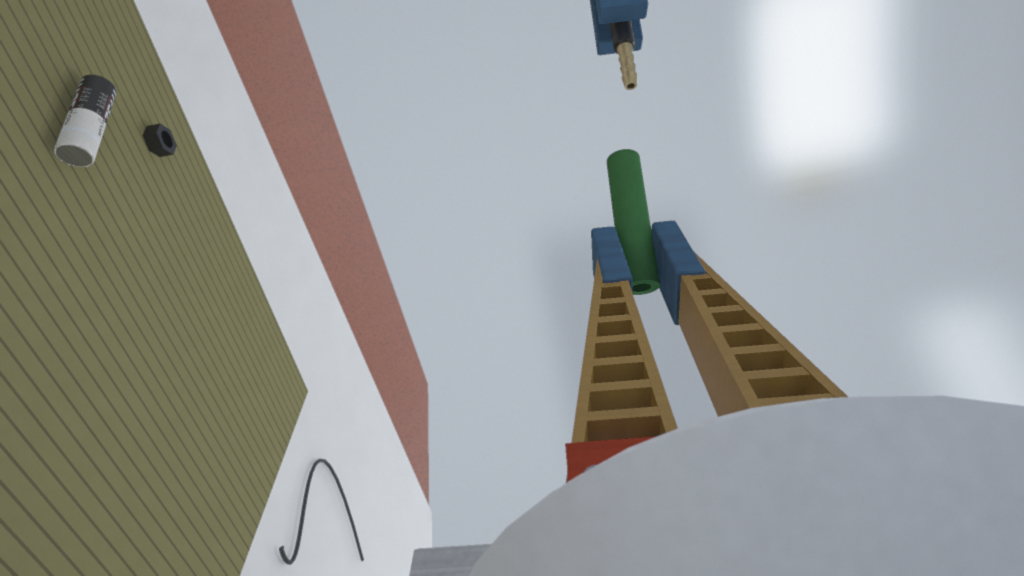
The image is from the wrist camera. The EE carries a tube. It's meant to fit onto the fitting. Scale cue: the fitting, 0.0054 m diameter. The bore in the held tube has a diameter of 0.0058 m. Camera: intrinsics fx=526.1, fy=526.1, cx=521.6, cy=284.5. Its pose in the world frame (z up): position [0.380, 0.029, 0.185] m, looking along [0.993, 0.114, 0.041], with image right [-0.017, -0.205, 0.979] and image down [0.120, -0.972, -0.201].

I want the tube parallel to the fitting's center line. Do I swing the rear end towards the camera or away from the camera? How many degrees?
Away, 4°

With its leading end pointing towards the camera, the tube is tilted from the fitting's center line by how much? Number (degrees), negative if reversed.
-4

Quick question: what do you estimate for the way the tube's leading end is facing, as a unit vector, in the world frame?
[0.30, 0.94, 0.16]

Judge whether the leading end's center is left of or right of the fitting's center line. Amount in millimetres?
Left, 6 mm

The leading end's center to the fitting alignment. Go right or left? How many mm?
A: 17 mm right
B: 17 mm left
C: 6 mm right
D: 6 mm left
C

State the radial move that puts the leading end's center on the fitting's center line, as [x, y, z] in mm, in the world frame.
[-0.5, -0.8, 6.4]

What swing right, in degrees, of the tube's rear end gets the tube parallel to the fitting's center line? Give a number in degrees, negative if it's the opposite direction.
0

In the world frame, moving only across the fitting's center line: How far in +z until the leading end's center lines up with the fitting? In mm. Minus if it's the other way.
6

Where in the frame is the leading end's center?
(622, 159)

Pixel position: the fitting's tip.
(630, 85)

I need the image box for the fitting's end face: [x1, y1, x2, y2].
[624, 81, 637, 90]

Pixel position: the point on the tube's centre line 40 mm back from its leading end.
(638, 270)

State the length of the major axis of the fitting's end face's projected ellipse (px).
13 px

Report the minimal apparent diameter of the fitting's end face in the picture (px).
8 px

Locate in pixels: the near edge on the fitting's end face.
(630, 81)

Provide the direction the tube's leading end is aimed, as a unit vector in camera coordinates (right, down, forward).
[-0.04, -0.91, 0.41]

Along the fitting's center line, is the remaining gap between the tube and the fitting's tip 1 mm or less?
No

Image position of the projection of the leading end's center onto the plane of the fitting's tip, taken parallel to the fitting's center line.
(612, 87)

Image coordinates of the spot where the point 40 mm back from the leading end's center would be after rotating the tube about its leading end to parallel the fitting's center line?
(640, 274)
